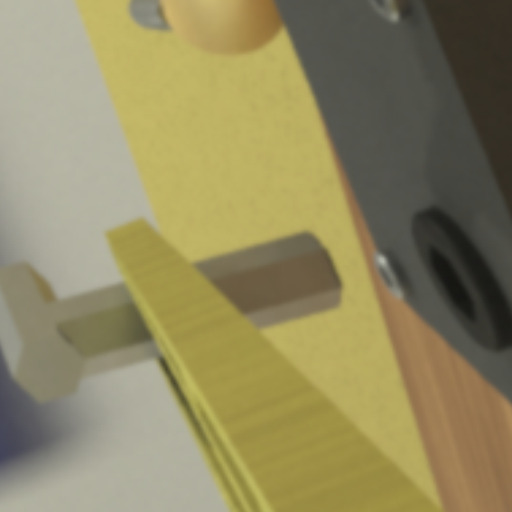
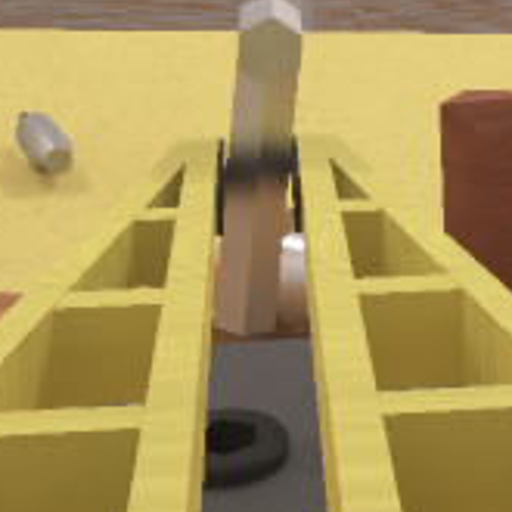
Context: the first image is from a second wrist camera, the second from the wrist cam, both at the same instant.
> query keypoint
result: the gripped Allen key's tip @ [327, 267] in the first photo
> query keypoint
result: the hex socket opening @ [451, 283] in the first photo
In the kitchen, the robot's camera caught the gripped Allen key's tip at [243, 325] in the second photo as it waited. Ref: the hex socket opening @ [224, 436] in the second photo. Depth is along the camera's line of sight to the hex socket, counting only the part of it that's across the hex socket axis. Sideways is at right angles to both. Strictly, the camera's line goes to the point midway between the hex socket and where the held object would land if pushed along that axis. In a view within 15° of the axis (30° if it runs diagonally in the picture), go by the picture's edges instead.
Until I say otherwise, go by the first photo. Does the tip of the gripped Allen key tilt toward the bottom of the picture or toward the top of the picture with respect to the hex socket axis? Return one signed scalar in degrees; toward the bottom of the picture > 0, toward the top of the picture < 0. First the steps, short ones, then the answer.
Tip at [327, 267]
30 mm back along its center line: [53, 343]
If it were straight, that would be at [63, 371]
The difference has a component of 29.4 px toward the top of the picture
At about 10.68 px/mm, that's 29.4 / 10.68 = 2.8 mm
Its back end leans asin(2.8 / 30) = 5° that way, so its tip points toward the bottom of the picture
Answer: +5

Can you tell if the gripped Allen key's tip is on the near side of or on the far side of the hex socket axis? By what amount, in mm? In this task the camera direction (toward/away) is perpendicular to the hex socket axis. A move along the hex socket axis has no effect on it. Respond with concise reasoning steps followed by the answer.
The first photo: tip at [327, 267], hex socket at [451, 283]
The second photo: tip at [243, 325], hex socket at [224, 436]
Let g be the gap along the axis, d the offset away from the first photo's camera, and s the offset downward in the first photo
s ≈ -5.4 mm
In the first photo it looks 10.1 mm out along the axis: 0.97 g + 0.26 d = 10.1
In the second photo it looks 2.3 mm across the axis (right is positive): -0.56 d - 0.83 s = 2.3
Solving: g = 9.4 mm, d = 3.9 mm
Answer: 3.9 mm to the far side

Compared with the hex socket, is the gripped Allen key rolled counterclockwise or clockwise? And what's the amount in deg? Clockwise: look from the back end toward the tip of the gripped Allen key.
4° clockwise

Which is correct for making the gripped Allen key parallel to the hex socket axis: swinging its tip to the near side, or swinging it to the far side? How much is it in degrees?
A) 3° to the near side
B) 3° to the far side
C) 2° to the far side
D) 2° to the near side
A

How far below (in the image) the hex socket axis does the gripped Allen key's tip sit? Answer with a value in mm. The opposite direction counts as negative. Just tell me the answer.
-5.4

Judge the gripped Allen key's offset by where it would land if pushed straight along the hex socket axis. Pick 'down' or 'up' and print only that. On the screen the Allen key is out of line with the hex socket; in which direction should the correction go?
down
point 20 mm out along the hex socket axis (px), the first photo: [266, 355]
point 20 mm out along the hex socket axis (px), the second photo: [220, 253]
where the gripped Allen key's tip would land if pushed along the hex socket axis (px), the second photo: [244, 408]
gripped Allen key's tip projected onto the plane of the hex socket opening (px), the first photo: [411, 233]
